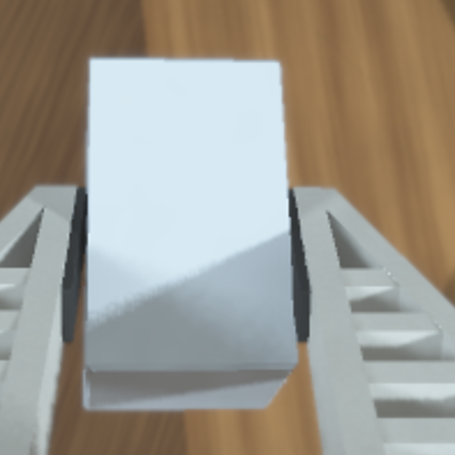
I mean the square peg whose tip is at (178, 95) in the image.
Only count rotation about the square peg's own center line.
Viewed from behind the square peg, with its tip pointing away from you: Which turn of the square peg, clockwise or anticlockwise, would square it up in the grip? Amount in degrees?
4° anticlockwise
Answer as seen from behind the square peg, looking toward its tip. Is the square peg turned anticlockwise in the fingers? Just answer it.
No
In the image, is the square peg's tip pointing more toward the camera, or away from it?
Away
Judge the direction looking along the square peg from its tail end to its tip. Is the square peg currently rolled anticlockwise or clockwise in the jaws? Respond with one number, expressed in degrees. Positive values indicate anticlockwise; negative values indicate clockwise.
-4
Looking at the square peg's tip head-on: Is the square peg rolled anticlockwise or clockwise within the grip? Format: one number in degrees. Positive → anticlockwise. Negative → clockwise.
4
